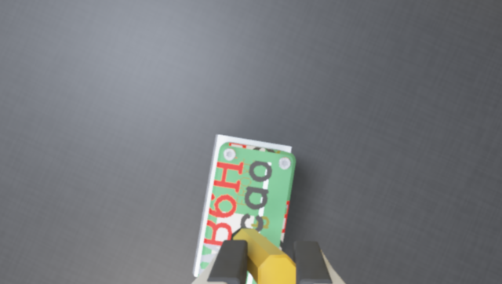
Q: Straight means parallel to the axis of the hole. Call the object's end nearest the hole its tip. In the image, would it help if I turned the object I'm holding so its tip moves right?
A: Yes
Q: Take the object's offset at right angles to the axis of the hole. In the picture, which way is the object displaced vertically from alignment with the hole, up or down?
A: Up
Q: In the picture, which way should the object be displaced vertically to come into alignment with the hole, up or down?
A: Down
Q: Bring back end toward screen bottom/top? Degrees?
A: Toward screen bottom, 3°
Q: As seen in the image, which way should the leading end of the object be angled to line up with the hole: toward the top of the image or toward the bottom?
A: top
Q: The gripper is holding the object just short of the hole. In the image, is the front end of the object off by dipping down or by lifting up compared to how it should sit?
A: down
